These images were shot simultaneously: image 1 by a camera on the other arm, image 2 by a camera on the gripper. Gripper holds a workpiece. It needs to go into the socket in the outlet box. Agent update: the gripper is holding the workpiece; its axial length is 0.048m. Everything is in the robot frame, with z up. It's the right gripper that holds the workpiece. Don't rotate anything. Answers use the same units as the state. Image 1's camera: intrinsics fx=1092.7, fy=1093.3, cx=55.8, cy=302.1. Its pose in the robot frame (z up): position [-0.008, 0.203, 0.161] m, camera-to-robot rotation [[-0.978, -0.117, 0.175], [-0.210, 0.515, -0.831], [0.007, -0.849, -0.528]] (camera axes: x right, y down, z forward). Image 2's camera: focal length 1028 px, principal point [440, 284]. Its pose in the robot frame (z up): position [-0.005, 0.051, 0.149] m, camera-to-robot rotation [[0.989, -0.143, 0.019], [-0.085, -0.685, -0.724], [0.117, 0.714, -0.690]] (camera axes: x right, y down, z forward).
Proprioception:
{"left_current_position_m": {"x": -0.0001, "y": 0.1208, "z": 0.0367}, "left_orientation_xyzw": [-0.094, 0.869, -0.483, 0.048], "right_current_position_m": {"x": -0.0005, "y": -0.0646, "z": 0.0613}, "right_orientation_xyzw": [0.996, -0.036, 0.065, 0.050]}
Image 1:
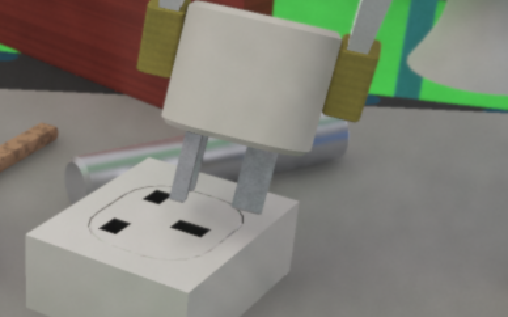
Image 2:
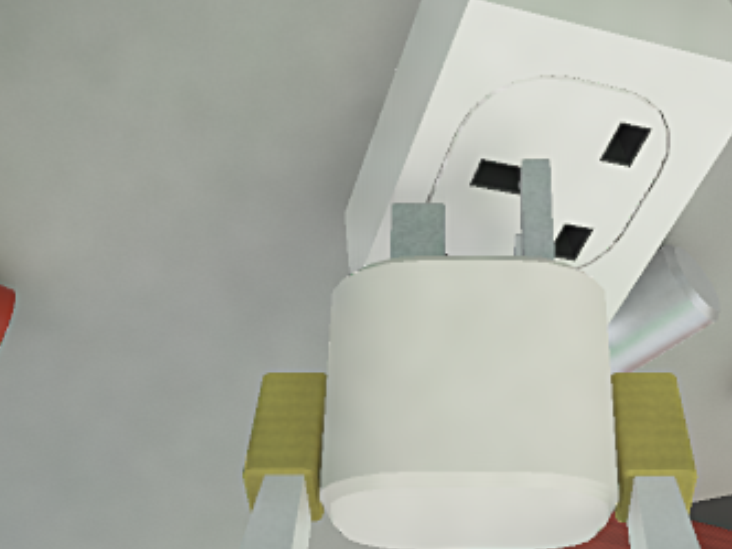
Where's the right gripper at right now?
{"x": -0.0005, "y": -0.0646, "z": 0.0613}
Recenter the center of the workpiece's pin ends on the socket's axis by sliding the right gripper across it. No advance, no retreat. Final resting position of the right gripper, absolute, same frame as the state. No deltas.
{"x": 0.0132, "y": -0.0715, "z": 0.0613}
